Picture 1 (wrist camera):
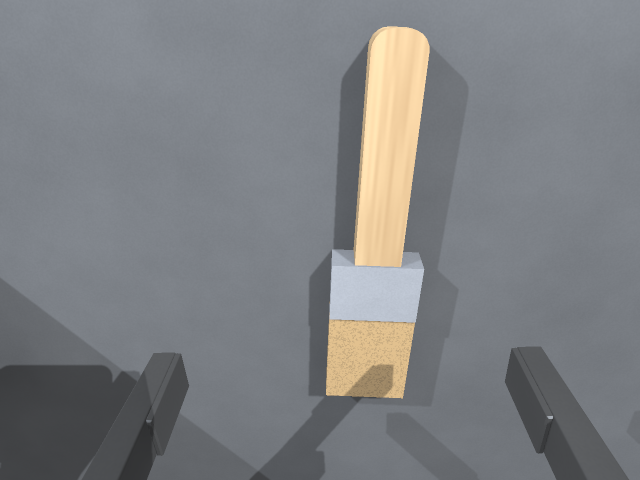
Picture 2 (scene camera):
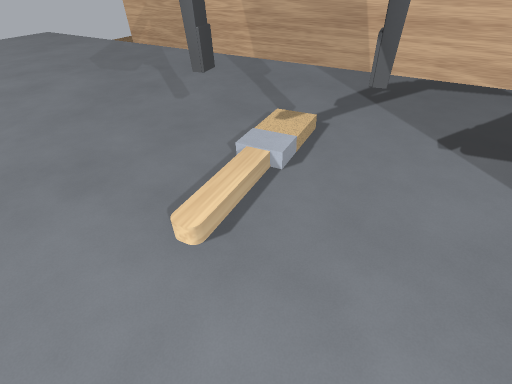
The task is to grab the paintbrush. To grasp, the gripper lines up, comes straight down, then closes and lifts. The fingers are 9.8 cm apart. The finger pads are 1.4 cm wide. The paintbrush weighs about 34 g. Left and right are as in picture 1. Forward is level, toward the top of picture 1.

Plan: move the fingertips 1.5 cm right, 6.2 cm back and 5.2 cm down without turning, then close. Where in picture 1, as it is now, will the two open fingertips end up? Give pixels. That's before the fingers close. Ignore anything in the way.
(266, 388) and (474, 385)

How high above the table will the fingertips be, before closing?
0.7 cm

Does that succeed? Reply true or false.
true

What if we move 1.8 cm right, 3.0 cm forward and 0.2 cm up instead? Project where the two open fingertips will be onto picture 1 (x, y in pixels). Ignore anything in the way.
(233, 294) and (601, 286)

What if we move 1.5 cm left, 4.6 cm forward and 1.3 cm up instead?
(80, 262) and (502, 251)

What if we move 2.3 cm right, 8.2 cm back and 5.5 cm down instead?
(286, 411) and (483, 409)

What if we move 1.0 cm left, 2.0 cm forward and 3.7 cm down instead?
(179, 252) and (454, 245)

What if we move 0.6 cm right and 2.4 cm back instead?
(214, 423) and (512, 420)
